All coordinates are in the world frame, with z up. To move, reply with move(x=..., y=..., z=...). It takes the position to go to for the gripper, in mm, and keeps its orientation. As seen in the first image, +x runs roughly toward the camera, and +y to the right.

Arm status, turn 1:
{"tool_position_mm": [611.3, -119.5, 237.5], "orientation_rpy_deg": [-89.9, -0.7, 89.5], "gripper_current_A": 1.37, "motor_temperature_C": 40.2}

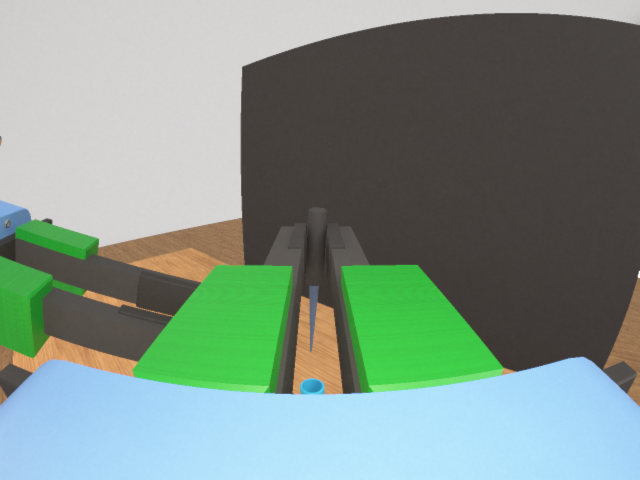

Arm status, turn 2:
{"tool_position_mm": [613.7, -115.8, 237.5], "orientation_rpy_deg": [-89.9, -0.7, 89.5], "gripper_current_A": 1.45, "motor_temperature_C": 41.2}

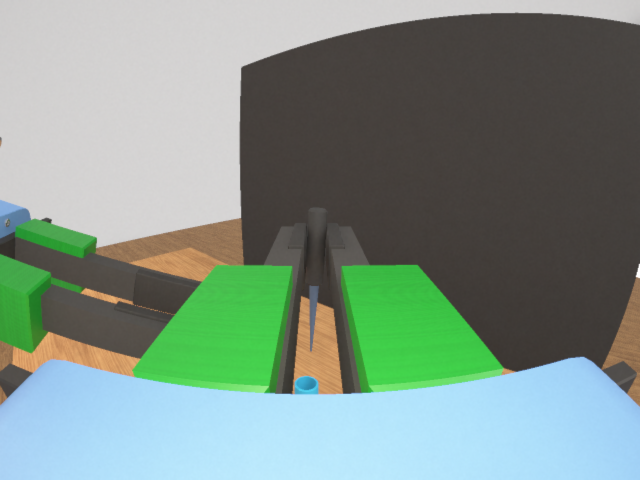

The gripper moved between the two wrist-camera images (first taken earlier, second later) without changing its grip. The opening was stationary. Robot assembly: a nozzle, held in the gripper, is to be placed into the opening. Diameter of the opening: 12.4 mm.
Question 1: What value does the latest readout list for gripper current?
1.45 A
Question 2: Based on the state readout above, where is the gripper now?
[613.7, -115.8, 237.5]
